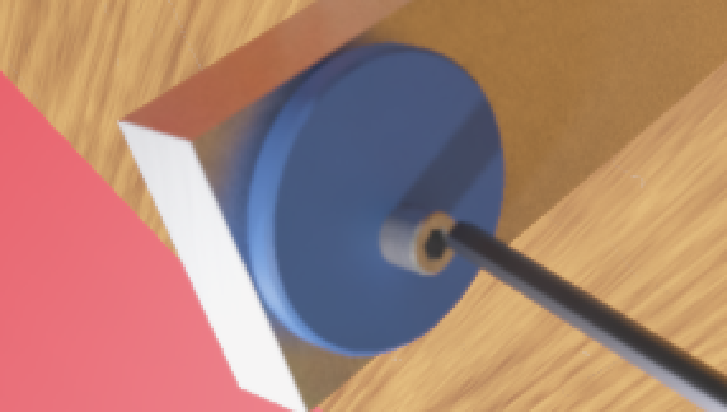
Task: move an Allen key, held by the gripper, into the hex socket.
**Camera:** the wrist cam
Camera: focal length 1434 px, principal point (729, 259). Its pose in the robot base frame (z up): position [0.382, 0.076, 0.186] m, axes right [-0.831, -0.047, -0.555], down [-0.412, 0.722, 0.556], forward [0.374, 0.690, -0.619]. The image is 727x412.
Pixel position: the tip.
(459, 235)

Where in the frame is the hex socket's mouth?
(436, 244)

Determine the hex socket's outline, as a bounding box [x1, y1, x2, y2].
[423, 228, 449, 261]

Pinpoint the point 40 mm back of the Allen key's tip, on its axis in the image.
(686, 374)

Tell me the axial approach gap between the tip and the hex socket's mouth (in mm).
10 mm

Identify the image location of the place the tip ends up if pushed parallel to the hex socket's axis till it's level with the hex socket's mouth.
(399, 216)

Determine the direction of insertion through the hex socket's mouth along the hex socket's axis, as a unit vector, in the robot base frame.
[0.97, 0.23, 0.00]

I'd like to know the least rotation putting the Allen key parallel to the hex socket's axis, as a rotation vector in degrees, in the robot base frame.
[3, -12, 1]

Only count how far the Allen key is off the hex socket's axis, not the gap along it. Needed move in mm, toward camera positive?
-8 mm

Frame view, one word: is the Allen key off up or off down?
up

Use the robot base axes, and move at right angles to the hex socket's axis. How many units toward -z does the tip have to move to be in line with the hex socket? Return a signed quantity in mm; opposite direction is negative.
4

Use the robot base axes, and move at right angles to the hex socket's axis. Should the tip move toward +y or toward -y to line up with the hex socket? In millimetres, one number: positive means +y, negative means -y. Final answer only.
7

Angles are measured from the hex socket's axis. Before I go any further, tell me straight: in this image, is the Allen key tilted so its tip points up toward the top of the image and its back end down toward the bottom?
Yes

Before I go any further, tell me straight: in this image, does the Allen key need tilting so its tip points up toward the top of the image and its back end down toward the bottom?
No

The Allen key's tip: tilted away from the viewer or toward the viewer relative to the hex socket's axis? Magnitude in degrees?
away, 8°

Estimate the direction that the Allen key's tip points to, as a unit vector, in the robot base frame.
[0.95, 0.21, -0.21]
